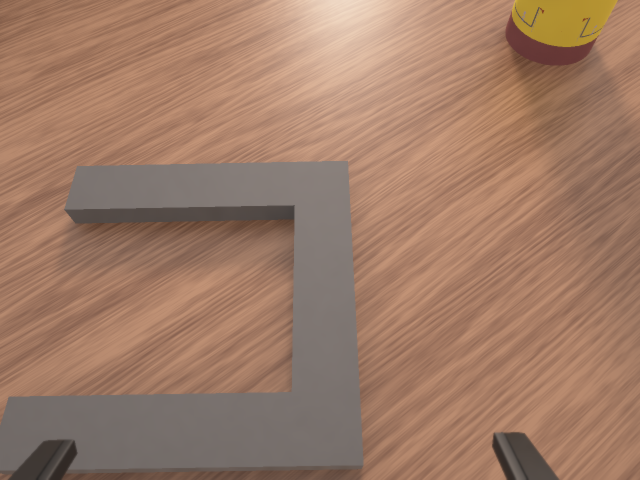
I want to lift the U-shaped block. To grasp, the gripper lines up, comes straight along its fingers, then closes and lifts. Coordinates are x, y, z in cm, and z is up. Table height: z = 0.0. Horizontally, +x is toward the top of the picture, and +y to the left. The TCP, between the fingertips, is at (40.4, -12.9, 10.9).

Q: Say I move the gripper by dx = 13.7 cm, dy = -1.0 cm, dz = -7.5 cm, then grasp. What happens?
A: The fingers miss it, and close on air.

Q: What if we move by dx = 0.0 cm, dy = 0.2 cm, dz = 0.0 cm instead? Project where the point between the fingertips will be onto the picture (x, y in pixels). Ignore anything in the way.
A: (275, 442)

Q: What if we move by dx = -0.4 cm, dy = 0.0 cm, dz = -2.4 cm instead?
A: (290, 470)

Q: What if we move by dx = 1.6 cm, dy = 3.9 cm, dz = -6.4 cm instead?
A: (190, 422)

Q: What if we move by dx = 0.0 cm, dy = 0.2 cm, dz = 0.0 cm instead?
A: (277, 442)

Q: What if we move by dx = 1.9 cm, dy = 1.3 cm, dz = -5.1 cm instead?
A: (259, 404)

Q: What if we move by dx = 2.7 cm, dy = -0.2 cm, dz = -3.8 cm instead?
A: (303, 371)
